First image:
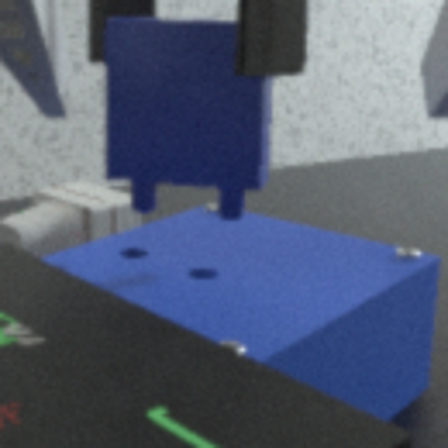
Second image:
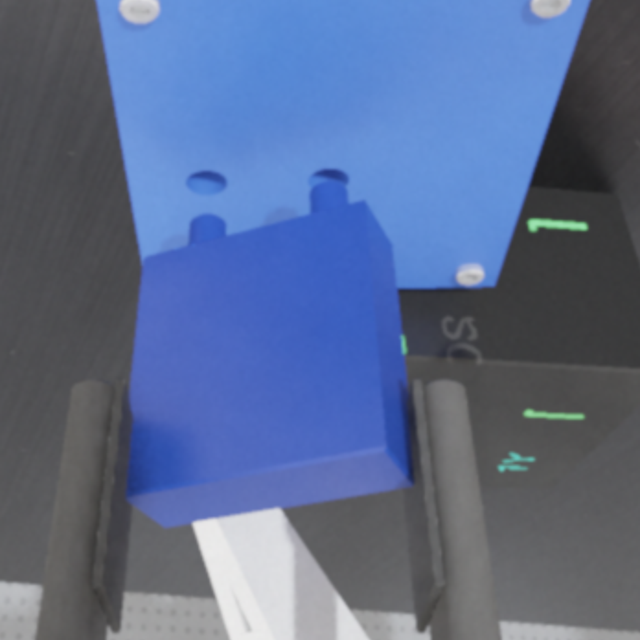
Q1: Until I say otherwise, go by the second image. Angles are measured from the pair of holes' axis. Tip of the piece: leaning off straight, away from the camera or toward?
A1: Away
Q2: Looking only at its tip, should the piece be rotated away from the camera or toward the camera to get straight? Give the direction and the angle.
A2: Toward the camera, 2°
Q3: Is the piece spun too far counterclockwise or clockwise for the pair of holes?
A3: Counterclockwise
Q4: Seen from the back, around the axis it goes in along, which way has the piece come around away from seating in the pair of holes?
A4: Counterclockwise
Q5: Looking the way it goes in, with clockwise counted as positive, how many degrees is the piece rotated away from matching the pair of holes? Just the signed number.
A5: -24
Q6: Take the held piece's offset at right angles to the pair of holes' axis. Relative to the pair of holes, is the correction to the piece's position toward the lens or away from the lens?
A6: Away from the lens
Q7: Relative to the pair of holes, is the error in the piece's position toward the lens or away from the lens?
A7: Toward the lens
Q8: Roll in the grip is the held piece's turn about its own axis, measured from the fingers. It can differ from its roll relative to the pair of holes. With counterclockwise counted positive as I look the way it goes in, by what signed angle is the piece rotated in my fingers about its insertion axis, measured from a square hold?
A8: 24°
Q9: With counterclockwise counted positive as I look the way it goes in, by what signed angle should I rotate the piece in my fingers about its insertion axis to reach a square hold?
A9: -24°
